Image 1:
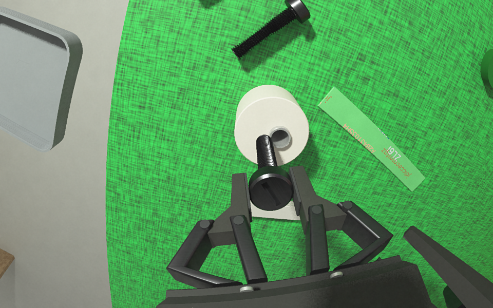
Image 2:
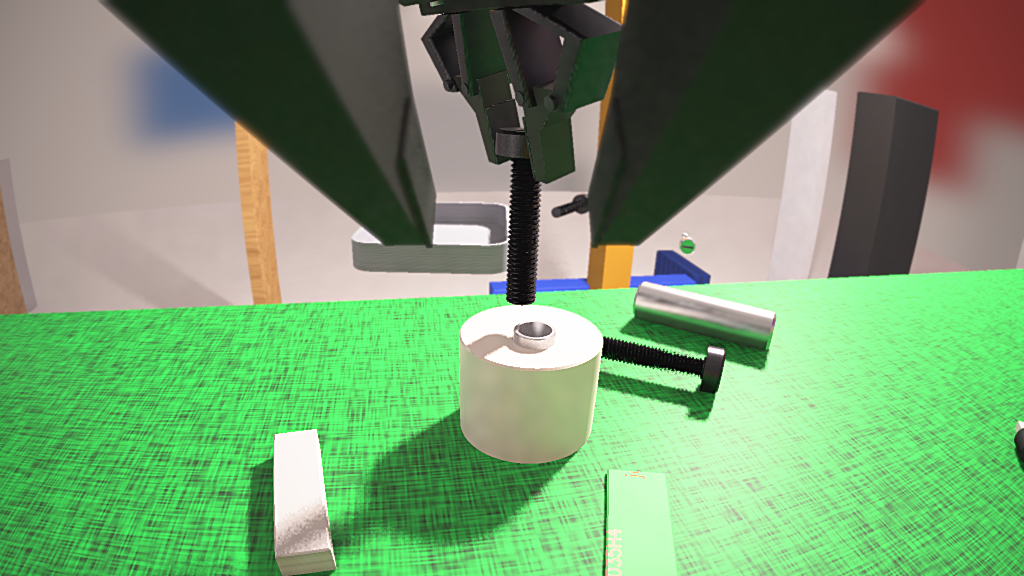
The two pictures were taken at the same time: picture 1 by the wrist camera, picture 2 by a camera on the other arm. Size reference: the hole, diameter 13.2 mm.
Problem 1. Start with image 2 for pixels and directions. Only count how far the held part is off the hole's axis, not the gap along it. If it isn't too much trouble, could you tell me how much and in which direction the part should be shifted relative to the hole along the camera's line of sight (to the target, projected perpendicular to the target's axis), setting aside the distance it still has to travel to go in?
11 mm toward the camera

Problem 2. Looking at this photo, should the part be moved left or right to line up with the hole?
It should be moved right.
